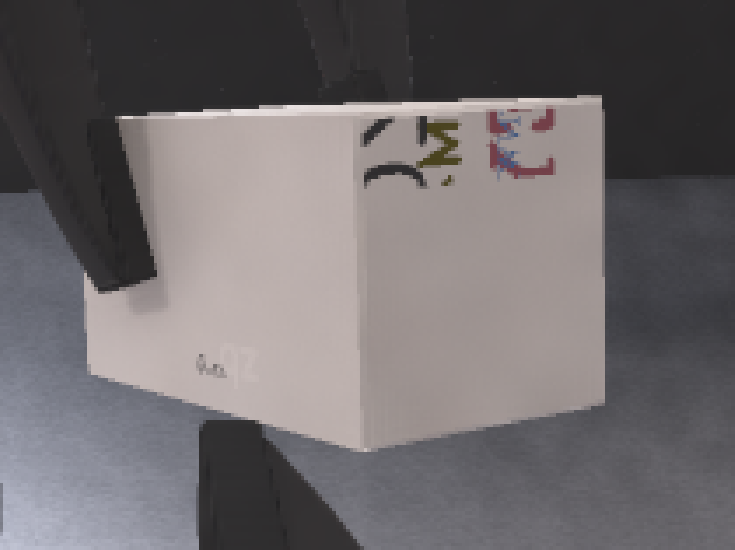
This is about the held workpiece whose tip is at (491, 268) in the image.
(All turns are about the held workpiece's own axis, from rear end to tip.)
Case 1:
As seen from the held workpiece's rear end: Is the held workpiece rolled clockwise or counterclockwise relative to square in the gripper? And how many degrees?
6° counterclockwise
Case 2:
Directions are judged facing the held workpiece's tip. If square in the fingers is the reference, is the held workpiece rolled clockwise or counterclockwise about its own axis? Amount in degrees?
6° clockwise
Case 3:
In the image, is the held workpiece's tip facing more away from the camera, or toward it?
Toward
